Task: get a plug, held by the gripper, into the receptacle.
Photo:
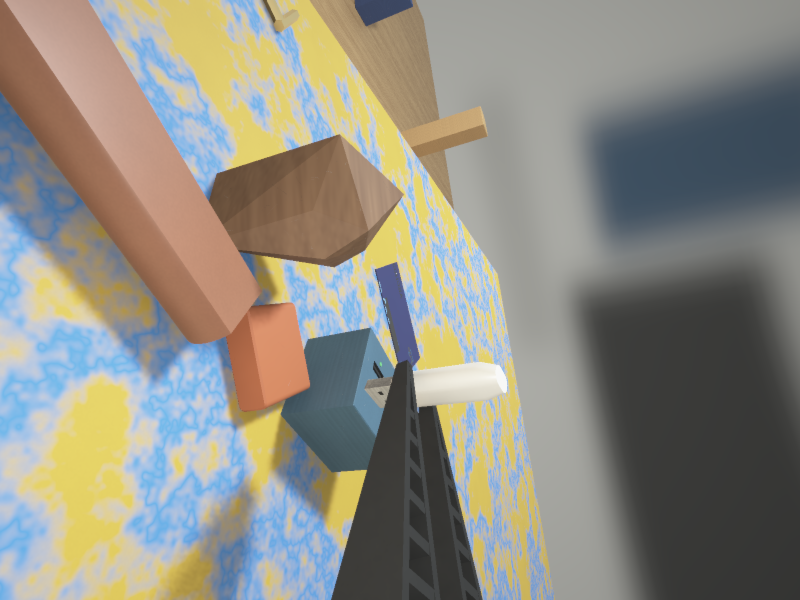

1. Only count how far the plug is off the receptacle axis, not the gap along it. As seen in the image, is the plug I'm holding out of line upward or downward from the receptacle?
downward
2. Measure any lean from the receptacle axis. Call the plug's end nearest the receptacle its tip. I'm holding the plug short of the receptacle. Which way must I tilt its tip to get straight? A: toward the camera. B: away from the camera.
A
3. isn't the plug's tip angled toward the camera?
no
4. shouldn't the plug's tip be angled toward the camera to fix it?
yes
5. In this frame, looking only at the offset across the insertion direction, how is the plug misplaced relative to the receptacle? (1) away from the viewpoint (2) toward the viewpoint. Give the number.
2
